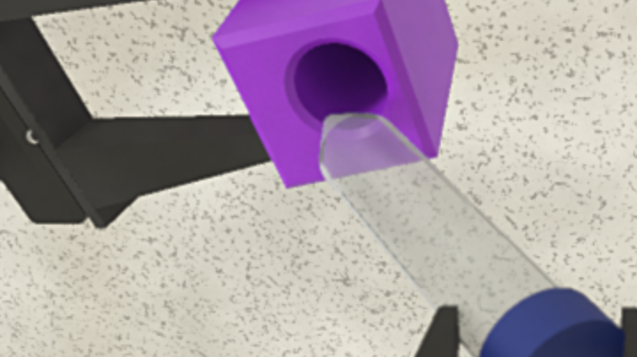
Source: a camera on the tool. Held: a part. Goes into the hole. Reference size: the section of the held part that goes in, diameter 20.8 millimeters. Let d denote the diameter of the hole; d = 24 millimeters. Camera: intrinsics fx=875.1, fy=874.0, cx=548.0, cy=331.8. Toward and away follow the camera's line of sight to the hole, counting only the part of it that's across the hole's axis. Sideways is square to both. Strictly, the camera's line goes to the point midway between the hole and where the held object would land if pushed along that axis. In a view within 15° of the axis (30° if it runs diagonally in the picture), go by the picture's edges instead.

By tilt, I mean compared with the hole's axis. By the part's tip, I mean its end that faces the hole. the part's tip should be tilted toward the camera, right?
yes
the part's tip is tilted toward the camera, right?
no
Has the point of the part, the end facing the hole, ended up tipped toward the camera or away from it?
Away from it
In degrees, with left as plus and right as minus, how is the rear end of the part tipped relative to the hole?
-27°
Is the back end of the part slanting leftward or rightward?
It slants rightward.
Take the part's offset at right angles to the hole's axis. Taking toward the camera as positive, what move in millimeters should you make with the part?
5.8 mm
